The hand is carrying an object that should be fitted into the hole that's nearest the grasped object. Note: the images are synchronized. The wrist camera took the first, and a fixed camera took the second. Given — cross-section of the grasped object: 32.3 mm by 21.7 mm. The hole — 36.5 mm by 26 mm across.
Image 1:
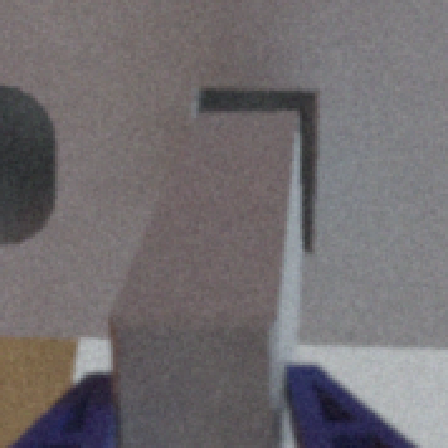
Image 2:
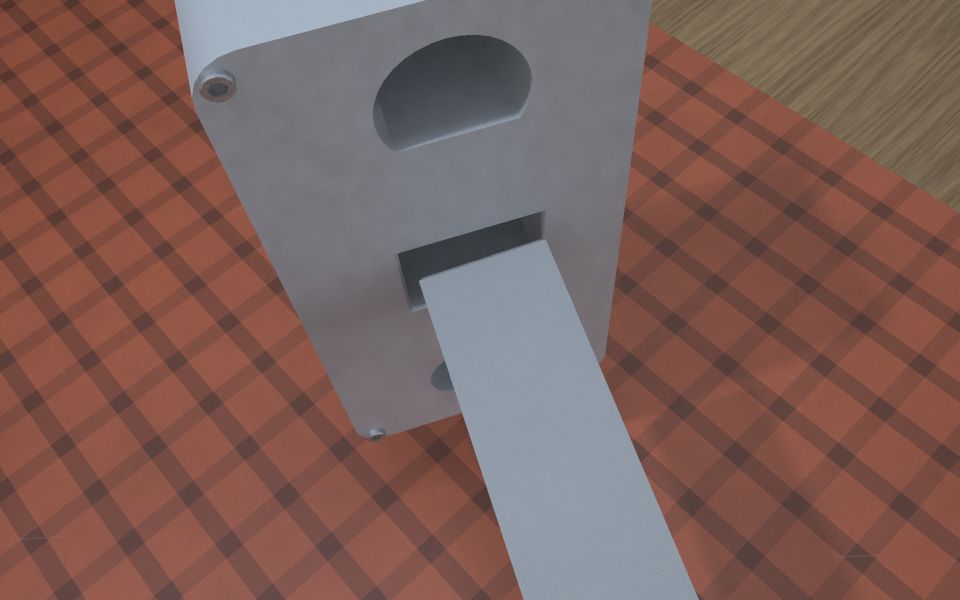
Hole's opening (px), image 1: [254, 171]
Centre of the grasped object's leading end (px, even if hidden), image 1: [250, 182]
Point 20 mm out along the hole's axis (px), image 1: [254, 196]
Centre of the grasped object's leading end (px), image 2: [485, 277]
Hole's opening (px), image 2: [474, 263]
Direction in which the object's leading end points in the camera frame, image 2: [-0.30, -0.83, 0.46]
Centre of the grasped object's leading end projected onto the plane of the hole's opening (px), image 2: [480, 264]
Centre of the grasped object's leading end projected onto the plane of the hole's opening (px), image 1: [250, 177]

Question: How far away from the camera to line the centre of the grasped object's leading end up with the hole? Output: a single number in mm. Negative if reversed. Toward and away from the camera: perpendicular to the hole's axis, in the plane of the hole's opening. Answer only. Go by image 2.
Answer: -1

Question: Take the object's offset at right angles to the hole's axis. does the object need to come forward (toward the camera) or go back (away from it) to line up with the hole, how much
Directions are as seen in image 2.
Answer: forward, 1 mm

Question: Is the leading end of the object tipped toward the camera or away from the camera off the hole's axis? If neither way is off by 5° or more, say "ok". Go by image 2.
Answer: ok

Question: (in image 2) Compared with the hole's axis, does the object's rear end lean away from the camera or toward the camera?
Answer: Away

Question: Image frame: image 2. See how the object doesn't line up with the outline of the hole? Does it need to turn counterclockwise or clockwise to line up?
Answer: clockwise

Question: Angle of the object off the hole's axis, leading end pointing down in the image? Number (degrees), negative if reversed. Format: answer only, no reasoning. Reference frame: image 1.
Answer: 0
